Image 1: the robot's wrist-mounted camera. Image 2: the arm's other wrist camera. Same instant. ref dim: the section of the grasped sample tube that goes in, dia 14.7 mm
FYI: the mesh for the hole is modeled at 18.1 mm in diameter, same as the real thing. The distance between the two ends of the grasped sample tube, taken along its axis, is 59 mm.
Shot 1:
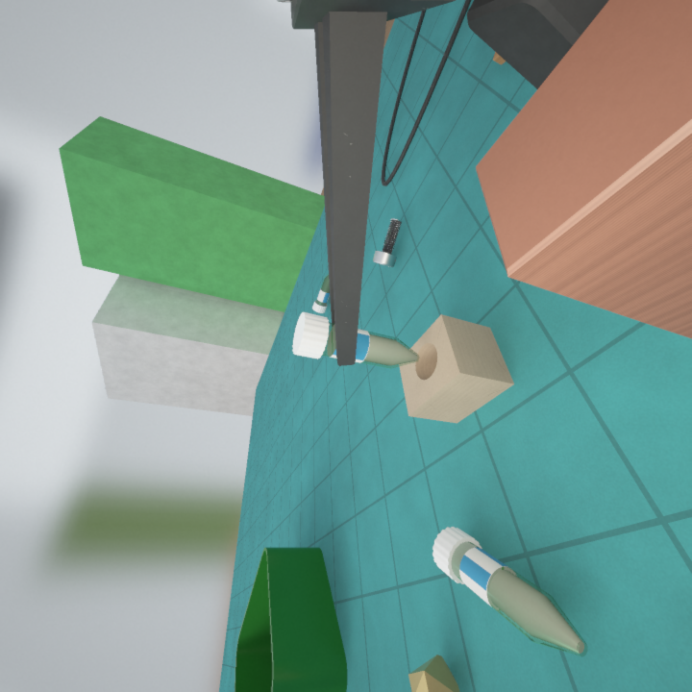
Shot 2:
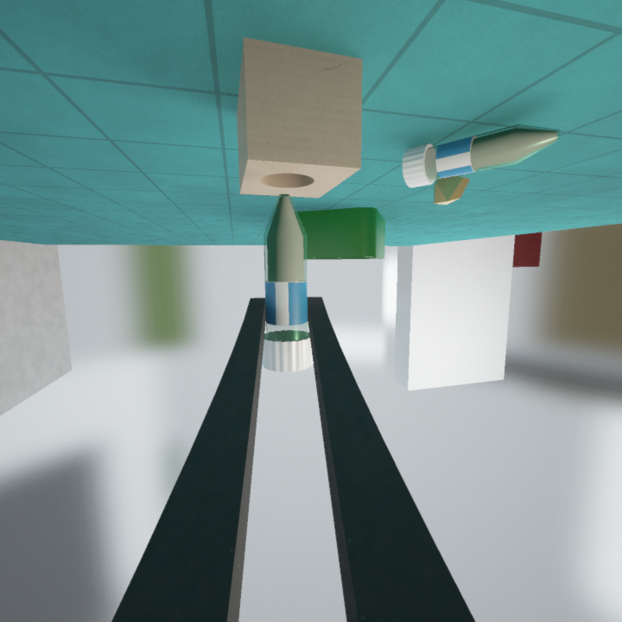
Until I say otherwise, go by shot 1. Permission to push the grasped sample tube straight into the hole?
Yes. It's lined up and straight, so slide it straight in.
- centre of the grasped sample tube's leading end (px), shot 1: (417, 358)
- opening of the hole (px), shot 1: (425, 361)
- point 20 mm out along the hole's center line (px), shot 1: (389, 353)
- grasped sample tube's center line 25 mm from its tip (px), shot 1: (370, 348)
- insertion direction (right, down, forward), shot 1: [0.93, 0.20, 0.32]
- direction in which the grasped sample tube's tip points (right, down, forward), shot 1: [0.93, 0.20, 0.32]
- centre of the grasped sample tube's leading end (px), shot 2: (284, 195)
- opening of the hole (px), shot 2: (287, 181)
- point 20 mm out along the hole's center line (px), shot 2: (288, 241)
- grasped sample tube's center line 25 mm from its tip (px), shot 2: (285, 269)
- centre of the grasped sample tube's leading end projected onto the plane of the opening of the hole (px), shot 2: (284, 181)
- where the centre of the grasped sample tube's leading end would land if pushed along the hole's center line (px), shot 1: (425, 359)

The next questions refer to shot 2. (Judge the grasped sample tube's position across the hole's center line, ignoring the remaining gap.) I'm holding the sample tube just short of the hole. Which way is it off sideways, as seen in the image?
Left.

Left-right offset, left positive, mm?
1 mm
